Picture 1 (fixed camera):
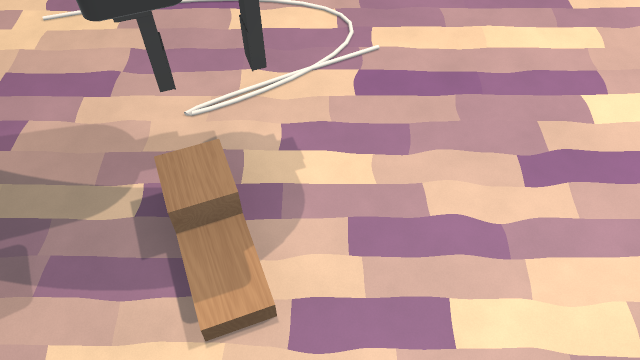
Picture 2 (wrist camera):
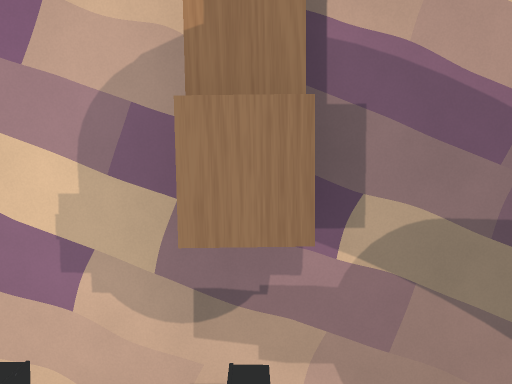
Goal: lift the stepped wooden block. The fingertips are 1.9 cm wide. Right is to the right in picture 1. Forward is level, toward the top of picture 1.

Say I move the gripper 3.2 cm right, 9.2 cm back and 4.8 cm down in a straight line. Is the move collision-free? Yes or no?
No
